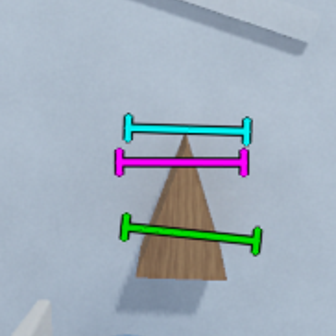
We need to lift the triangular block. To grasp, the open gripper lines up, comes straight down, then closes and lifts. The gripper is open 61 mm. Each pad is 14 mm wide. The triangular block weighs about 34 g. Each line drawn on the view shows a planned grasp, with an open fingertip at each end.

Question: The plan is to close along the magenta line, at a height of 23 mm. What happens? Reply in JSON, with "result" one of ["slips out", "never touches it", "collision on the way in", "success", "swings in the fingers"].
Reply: {"result": "success"}
